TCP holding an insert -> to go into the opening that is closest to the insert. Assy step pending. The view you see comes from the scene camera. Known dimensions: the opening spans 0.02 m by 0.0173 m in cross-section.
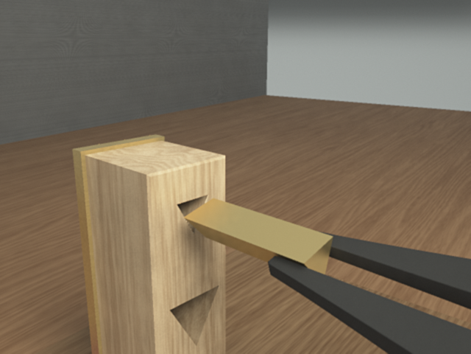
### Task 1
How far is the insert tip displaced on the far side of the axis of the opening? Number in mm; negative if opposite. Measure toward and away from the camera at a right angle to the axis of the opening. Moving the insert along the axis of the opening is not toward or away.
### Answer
-3.0
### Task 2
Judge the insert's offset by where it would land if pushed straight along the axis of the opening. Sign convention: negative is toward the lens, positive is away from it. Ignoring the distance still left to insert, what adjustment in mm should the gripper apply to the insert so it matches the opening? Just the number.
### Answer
3.0
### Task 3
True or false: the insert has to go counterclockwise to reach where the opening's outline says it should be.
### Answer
False.
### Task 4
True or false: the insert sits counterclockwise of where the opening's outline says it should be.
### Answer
True.
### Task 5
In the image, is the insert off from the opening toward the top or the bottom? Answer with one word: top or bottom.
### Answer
bottom
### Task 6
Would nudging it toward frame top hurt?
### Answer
No
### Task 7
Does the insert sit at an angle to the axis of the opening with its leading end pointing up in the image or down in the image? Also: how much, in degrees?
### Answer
0°
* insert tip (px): (201, 217)
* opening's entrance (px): (193, 210)
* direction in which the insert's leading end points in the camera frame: [-0.73, -0.20, 0.66]
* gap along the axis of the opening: 9.3 mm
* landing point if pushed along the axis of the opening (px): (188, 212)
